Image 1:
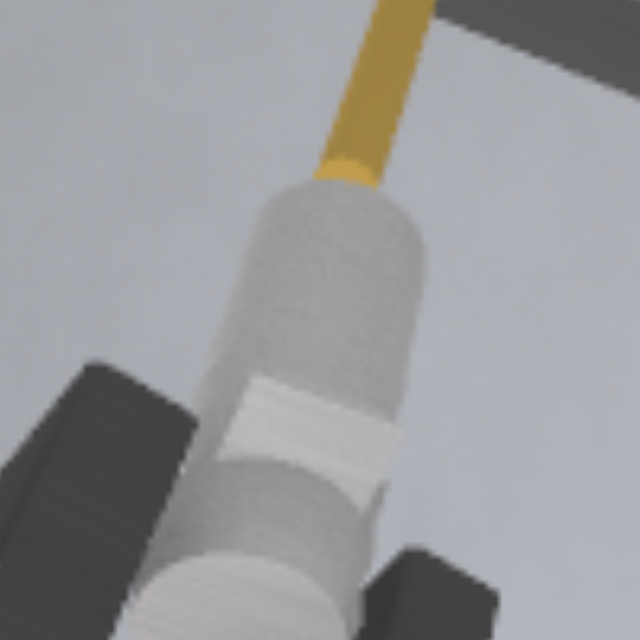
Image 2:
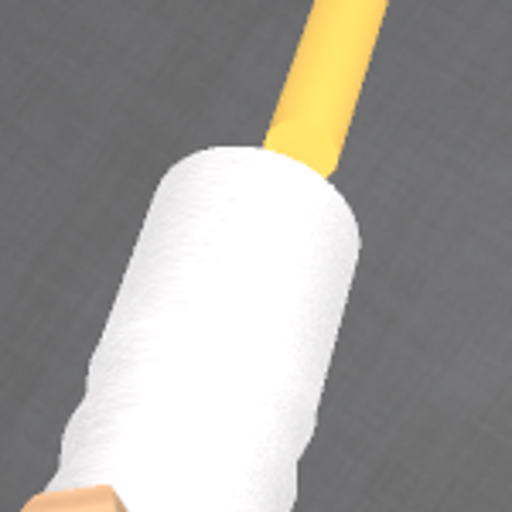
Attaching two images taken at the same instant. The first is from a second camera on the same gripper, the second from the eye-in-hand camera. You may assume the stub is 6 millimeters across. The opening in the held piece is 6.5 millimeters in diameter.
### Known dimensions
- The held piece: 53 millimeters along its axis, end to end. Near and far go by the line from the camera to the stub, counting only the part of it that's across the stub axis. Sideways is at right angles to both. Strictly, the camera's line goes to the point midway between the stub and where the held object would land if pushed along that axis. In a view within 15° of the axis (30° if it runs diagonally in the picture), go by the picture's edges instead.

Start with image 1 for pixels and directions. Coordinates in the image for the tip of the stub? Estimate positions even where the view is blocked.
(345, 185)

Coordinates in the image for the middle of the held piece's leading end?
(339, 253)

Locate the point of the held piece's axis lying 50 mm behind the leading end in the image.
(247, 607)

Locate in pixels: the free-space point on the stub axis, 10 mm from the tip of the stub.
(326, 242)

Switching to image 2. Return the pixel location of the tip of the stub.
(301, 152)

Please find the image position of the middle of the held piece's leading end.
(257, 226)

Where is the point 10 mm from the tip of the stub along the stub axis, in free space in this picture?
(277, 223)

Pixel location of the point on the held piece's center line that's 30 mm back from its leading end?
(171, 497)

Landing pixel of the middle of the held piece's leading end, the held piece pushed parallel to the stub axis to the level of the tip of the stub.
(283, 151)

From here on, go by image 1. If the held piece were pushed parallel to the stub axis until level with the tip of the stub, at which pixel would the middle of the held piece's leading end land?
(358, 194)

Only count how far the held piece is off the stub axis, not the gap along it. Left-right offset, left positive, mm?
-1.4 mm

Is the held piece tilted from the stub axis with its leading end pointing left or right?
left

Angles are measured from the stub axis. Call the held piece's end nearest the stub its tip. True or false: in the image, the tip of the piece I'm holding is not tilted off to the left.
False

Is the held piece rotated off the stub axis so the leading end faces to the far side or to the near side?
far side

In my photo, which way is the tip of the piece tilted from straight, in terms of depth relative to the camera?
Away from the camera

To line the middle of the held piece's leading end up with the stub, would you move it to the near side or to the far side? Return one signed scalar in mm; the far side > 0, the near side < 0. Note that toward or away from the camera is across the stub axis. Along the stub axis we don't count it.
-0.5

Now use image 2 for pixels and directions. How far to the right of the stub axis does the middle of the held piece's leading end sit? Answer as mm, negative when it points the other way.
-1.3

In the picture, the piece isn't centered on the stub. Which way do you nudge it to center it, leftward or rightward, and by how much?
Rightward, 1.3 mm

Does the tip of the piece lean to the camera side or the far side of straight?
It leans to the camera side, by 3°.

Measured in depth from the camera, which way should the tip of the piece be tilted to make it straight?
Away from the camera
